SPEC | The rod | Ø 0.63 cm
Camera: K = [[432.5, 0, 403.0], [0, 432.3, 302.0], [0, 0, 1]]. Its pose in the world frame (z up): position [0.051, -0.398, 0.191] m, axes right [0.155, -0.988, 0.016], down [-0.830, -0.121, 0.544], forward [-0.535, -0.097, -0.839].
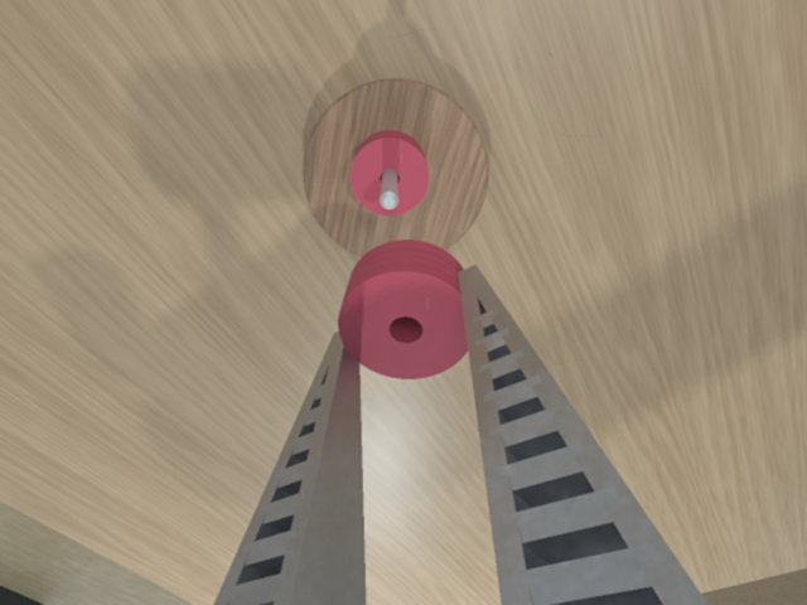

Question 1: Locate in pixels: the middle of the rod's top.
(389, 201)

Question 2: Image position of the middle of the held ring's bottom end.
(408, 293)

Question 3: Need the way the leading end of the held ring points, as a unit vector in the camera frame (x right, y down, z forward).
[0.05, -0.57, 0.82]

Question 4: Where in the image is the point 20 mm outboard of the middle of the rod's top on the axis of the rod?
(388, 224)

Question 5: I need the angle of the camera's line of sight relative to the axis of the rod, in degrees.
20°

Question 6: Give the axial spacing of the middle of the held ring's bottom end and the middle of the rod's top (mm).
50.4 mm

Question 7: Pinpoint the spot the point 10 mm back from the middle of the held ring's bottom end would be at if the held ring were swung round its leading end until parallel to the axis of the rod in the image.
(409, 316)

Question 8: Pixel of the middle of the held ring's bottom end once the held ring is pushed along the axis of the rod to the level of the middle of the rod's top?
(405, 218)

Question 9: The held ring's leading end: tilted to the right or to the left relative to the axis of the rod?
Right

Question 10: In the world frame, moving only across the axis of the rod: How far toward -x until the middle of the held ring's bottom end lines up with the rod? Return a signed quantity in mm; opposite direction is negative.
-5.2

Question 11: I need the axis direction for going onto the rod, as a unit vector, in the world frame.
[0.00, 0.00, -1.00]

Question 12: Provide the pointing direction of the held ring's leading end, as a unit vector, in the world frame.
[0.04, -0.06, -1.00]

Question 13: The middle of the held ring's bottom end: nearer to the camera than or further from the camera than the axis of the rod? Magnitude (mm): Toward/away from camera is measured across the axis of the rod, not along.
Further, 6.1 mm

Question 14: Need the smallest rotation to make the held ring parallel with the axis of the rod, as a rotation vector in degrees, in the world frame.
[4, 2, 0]
